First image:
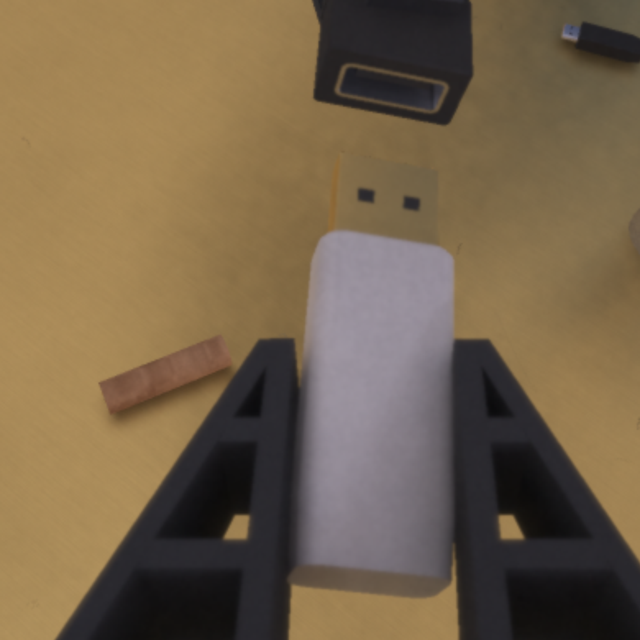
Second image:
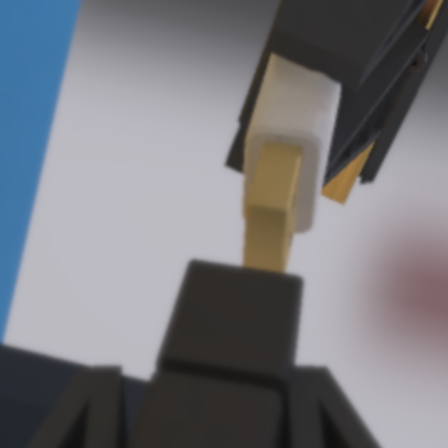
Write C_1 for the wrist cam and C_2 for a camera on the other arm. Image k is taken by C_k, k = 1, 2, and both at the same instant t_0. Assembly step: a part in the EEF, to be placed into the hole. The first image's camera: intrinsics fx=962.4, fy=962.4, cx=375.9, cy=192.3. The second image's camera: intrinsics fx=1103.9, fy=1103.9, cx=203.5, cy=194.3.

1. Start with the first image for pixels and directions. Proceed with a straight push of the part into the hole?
Yes. It's lined up and straight, so push it straight in.
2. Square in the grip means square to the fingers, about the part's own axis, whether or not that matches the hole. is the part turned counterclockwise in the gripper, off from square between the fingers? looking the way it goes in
no
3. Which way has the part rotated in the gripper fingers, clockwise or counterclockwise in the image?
Clockwise
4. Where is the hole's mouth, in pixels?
[391, 88]
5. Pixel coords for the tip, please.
[385, 170]
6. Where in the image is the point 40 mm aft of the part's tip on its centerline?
[371, 511]
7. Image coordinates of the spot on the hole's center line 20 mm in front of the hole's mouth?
[386, 220]
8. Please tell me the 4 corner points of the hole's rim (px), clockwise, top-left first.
[346, 65], [445, 85], [433, 111], [338, 92]
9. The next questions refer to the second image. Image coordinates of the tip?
[263, 251]
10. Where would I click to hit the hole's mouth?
[242, 334]
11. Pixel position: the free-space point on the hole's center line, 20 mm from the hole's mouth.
[273, 209]
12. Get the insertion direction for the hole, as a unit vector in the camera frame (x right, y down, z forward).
[-0.20, 0.60, -0.77]
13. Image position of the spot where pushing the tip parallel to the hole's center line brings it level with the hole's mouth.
[242, 337]
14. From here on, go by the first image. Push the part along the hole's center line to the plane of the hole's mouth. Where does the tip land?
[389, 87]
